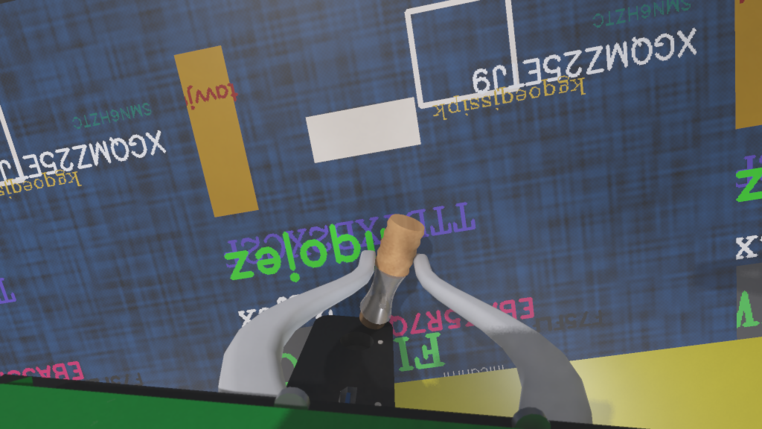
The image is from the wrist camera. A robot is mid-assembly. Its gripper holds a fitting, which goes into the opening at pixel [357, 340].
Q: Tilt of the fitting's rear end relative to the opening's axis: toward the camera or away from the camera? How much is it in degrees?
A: 11° toward
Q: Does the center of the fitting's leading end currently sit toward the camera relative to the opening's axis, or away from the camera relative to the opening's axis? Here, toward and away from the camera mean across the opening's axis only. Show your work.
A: Leading end at x=371, y=320, opening at x=357, y=340
Gap along the axis ≈ 1.9 mm
Pushed straight in, it lands at x=371, y=324
Its miss has a component of 17.5 px away from the camera
Scale that way ≈ 1.22 px/mm
Offset = 17.5 / 1.22 = 14.3 mm
Answer: Away
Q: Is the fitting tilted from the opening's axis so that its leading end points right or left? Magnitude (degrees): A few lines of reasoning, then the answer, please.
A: Leading end at x=371, y=320
50 mm back along its center line: x=407, y=223
If it were straight, that would be at x=378, y=211
The difference has a component of 28.1 px right
At about 2.4 px/mm, that's 28.1 / 2.4 = 11.7 mm
Its rear end leans asin(11.7 / 50) = 14° that way, so its leading end points left
Answer: 14° left
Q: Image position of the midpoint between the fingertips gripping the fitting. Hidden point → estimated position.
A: x=394, y=255
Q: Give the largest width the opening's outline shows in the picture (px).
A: 33
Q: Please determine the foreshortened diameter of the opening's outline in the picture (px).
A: 19
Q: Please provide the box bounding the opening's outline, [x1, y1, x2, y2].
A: [340, 331, 373, 350]
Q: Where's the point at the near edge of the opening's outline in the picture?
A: x=356, y=350
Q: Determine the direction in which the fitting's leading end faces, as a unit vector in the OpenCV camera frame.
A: [-0.29, 0.90, 0.34]
